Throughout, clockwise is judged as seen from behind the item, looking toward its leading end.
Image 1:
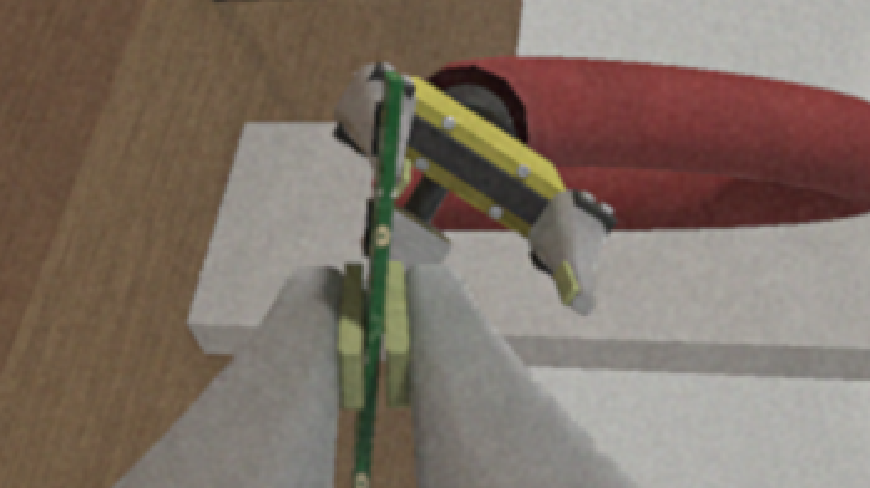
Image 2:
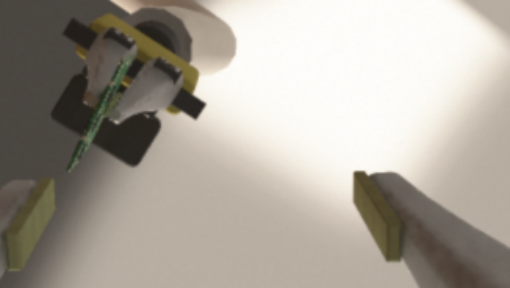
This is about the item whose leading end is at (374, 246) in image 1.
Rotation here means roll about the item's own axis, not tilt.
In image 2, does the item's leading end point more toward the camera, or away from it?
toward

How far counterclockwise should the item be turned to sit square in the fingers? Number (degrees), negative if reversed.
6

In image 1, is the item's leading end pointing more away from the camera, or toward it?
away

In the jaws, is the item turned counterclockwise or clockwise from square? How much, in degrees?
clockwise, 6 degrees
